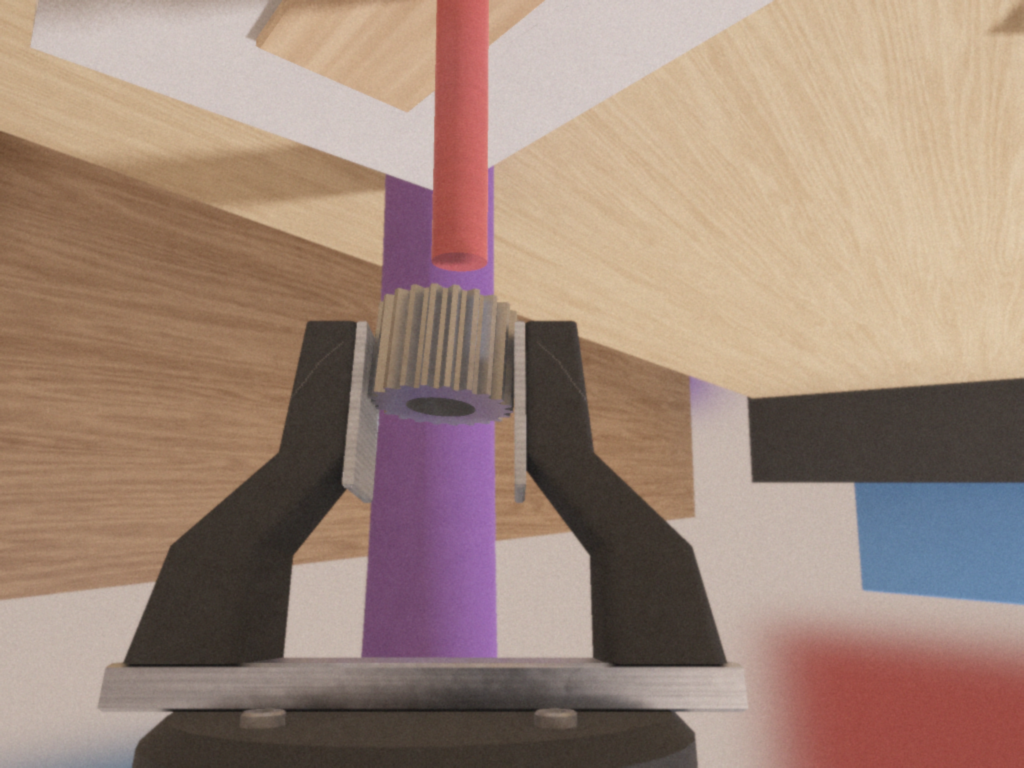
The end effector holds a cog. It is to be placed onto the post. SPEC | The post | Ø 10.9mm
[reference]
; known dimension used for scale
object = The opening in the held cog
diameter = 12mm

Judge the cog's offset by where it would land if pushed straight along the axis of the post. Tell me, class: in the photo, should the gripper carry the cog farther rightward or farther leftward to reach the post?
It should carry it farther rightward.
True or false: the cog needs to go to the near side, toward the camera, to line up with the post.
False
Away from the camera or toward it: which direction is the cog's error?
Toward the camera.
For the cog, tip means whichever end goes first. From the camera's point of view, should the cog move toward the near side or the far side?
Toward the far side.
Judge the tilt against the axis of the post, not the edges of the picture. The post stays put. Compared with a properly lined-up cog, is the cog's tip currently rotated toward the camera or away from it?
The tip is rotated 9° away from the camera.
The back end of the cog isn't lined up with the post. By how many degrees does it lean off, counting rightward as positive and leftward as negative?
-4°
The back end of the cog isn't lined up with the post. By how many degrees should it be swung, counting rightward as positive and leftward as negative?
+4°
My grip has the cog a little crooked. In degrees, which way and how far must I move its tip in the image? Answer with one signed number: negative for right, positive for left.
4°
